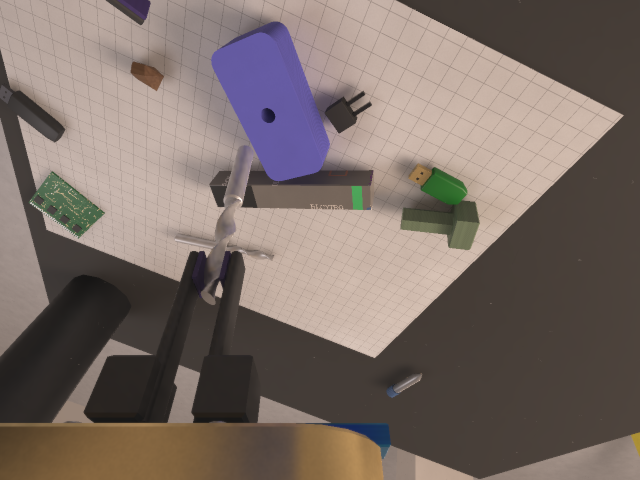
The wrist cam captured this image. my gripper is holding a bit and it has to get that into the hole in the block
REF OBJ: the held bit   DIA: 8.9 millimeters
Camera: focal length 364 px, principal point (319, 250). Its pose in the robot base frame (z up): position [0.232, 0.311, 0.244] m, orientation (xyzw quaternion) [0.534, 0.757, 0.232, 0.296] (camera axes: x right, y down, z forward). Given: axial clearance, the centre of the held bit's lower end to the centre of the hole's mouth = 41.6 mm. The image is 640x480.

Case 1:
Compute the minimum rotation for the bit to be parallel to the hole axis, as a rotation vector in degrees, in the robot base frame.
[12, -1, 0]

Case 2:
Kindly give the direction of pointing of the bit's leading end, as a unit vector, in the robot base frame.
[-0.01, -0.21, -0.98]

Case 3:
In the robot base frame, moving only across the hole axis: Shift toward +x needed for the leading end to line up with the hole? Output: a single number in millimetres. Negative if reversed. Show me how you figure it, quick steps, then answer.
Move to the right ≈ 0.1 mm, along [-0.26, 0.97, 0.00]
Move toward the bottom of the picture ≈ -3.3 mm, along [0.97, 0.26, 0.00]
x: 0.1 × -0.26 + -3.3 × 0.97 = -3.2 mm
Final answer: -3.2

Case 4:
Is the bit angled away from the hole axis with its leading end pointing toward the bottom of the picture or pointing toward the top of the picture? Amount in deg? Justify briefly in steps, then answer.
Leading end at (245, 151)
50 mm back along its center line: (230, 210)
If it were straight, that would be at (208, 203)
The difference has a component of 5.9 px toward the bottom of the picture
At about 1.82 px/mm, that's 5.9 / 1.82 = 3.2 mm
Its back end leans asin(3.2 / 50) = 4° that way, so its leading end points toward the top of the picture
Final answer: 4 degrees up

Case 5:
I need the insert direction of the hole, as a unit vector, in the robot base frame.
[0.00, 0.00, -1.00]

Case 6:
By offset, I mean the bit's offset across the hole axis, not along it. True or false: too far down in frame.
True

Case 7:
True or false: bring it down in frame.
False

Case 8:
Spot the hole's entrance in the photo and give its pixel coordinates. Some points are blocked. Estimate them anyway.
(267, 115)

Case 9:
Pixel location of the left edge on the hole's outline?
(260, 115)

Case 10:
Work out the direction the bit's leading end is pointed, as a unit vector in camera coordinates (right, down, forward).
[0.00, -0.73, 0.69]

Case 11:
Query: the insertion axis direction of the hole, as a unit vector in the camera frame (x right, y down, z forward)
[0.20, -0.67, 0.72]

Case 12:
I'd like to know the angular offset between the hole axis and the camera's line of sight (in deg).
29

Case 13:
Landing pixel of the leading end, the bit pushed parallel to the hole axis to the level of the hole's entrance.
(268, 120)
